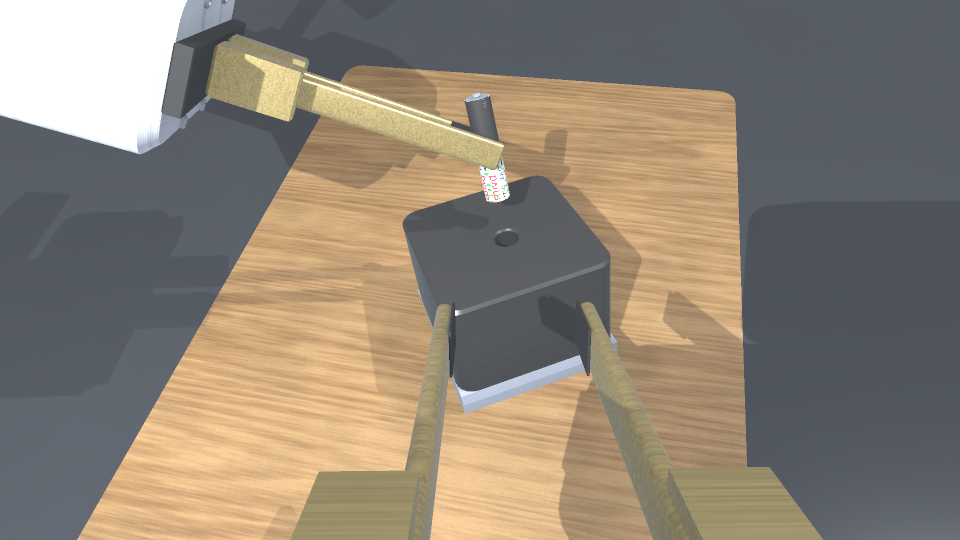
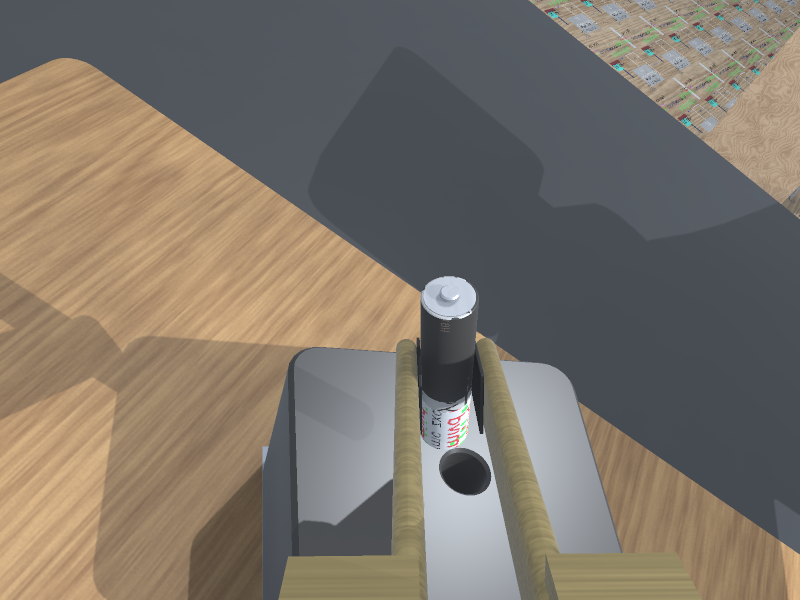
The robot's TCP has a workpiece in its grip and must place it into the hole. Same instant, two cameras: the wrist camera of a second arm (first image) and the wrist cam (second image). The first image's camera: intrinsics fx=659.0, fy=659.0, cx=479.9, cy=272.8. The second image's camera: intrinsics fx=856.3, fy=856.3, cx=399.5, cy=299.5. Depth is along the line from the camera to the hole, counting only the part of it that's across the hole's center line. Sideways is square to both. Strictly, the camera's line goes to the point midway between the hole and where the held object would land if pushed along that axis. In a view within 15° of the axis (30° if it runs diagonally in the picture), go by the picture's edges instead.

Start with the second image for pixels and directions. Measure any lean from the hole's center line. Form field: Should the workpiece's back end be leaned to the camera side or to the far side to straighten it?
The back end should be leaned 8° to the far side.

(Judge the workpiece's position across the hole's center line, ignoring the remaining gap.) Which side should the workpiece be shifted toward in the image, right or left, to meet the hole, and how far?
Right, 9 mm

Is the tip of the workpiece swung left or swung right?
It's swung right.

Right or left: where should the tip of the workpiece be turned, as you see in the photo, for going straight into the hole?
left
